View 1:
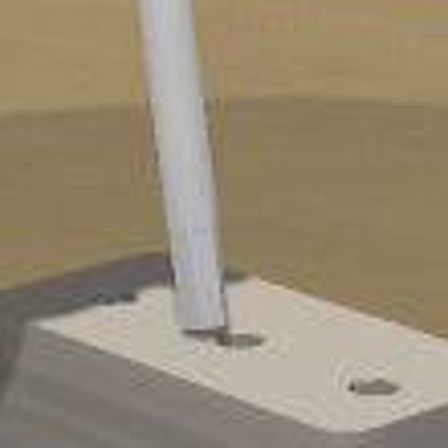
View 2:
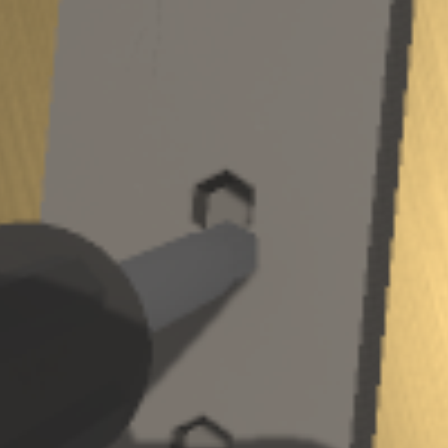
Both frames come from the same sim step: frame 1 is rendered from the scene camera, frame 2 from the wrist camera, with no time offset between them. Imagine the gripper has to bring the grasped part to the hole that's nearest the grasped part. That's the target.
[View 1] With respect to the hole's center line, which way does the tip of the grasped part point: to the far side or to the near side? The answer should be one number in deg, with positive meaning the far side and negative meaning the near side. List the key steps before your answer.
If it were straight, the grasped part would be seen about 72° from end-on
It's seen about 81° from end-on
Its back end leans 81 - 72 = 9° to the far side, so its tip points to the near side
Answer: -9
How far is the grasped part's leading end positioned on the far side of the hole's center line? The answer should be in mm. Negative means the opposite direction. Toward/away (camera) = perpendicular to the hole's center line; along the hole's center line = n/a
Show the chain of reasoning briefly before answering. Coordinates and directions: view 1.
View 1: tip at (206, 327), hole at (239, 339)
View 2: tip at (230, 252), hole at (222, 204)
Let g be the gap along the axis, d the offset away from view 1's camera, and s the offset to the right in view 1
s ≈ -3.2 mm
In view 1 it looks 1.2 mm out along the axis: 0.95 g + 0.32 d = 1.2
In view 2 it looks 2.6 mm across the axis (down is positive): 0.98 d - 0.2 s = 2.6
Solving: g = 0.6 mm, d = 2.0 mm
Answer: 2.0
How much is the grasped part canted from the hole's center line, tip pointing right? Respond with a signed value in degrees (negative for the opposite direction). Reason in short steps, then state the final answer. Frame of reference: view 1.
Tip at (206, 327)
20 mm back along its center line: (179, 122)
If it were straight, that would be at (204, 126)
The difference has a component of 25.1 px left
At about 10.55 px/mm, that's 25.1 / 10.55 = 2.4 mm
Its back end leans asin(2.4 / 20) = 7° that way, so its tip points right
Answer: 7
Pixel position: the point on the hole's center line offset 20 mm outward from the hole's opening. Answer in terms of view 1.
(238, 137)
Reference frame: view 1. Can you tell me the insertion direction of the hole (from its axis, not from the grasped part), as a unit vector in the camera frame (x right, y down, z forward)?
[-0.01, 0.97, 0.22]
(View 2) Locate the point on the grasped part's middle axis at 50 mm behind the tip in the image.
(33, 346)
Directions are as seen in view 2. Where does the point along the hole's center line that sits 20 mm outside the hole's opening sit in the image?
(167, 167)
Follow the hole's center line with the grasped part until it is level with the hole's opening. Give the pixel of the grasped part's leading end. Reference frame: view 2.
(231, 253)
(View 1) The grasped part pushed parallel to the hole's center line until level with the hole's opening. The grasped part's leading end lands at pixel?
(206, 333)
